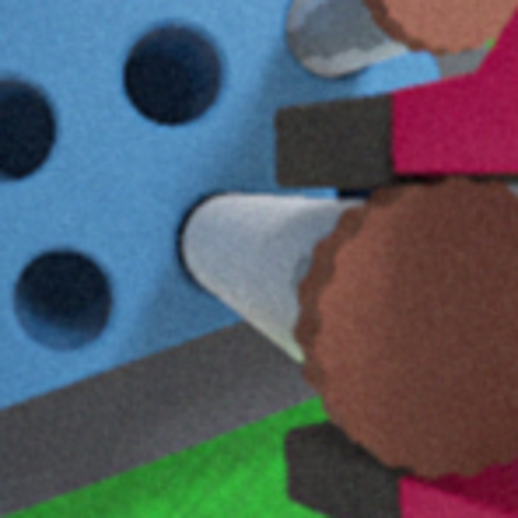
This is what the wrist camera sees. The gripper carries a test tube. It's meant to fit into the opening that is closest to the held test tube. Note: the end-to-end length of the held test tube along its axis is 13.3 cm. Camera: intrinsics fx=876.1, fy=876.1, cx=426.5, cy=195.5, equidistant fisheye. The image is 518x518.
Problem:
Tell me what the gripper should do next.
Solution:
It's lined up and straight, so slide it straight in.

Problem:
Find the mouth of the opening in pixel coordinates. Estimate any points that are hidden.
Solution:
(226, 243)

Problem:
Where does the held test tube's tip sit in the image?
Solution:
(232, 244)

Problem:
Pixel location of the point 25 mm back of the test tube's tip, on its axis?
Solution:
(251, 251)

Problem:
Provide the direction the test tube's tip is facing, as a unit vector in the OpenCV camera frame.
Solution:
[-0.38, -0.01, 0.93]

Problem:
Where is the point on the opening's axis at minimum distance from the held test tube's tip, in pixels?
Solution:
(231, 245)

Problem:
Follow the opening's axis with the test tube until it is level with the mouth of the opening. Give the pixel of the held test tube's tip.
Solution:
(227, 241)
